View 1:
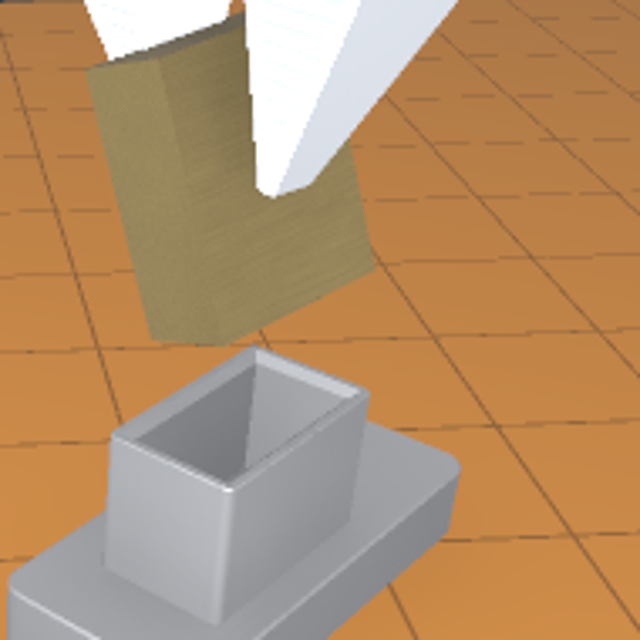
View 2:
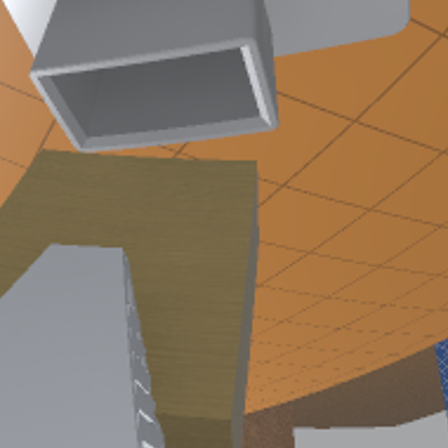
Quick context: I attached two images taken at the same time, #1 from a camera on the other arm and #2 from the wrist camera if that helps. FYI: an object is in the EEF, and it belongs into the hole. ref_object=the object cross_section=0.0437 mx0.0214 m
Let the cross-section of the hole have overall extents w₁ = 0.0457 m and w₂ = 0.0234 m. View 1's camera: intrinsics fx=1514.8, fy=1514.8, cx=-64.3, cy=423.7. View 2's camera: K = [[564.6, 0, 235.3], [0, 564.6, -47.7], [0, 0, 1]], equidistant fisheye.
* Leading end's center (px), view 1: (263, 305)
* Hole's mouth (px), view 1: (243, 411)
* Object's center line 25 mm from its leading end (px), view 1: (237, 187)
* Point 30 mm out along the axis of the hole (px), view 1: (257, 285)
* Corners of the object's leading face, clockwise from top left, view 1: (151, 340), (298, 268), (375, 270), (224, 347)
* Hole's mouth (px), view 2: (155, 104)
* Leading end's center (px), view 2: (150, 199)
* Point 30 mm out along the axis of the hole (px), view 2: (141, 214)
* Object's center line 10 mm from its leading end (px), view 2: (139, 230)
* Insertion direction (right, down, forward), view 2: [-0.01, -0.55, 0.84]
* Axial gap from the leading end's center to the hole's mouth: 25.5 mm
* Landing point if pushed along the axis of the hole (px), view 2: (161, 107)
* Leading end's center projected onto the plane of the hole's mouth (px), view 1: (251, 412)
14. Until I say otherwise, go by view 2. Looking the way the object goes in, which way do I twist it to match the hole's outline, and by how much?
Counterclockwise, 10°
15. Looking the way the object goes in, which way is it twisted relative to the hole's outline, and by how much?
Clockwise, 10°
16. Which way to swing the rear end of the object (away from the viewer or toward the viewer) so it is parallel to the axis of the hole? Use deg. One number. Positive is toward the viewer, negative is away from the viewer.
-19
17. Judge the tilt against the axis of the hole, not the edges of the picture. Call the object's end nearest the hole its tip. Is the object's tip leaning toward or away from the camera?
It's leaning away from the camera.
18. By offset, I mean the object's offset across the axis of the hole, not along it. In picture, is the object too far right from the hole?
Yes
